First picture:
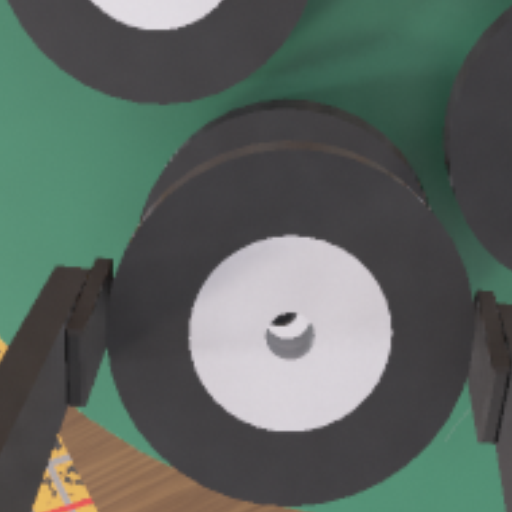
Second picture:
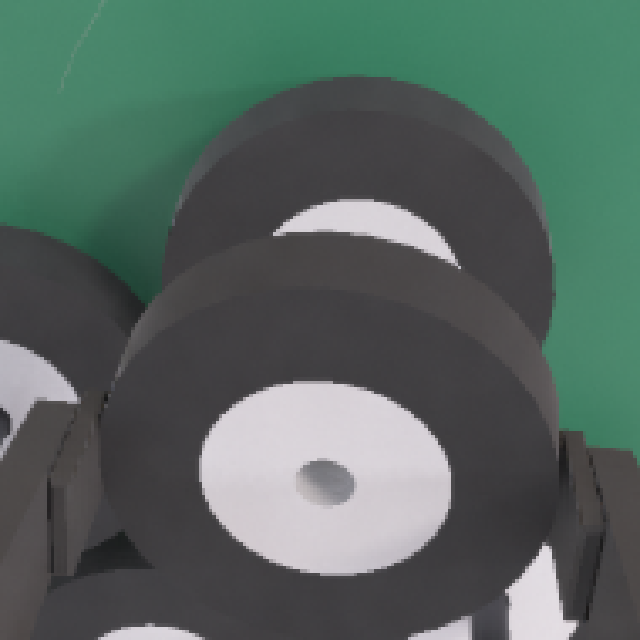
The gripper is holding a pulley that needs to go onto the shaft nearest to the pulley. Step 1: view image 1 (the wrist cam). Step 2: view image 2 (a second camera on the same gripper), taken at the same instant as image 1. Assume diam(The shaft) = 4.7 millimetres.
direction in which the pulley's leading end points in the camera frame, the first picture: [0.00, -0.31, 0.95]

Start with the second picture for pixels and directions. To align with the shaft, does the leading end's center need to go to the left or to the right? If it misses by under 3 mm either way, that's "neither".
neither

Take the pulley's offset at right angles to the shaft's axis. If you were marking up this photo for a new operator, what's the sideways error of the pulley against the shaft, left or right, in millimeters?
Left, 1.1 mm
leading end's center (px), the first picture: (287,316)
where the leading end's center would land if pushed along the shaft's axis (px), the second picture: (337,406)
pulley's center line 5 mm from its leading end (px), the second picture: (330,452)
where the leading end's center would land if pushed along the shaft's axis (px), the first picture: (288,310)
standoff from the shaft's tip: 2.2 mm
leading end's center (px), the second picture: (336,419)
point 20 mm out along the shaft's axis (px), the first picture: (271,368)
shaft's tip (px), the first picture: (279,310)
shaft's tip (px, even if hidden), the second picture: (348,407)
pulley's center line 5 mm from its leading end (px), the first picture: (289,326)

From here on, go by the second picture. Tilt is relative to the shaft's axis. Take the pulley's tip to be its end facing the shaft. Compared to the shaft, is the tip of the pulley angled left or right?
Right.

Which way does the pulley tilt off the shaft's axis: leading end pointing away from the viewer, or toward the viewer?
toward

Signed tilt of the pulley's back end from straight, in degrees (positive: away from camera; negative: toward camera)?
+5°
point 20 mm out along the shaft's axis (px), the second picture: (339,535)
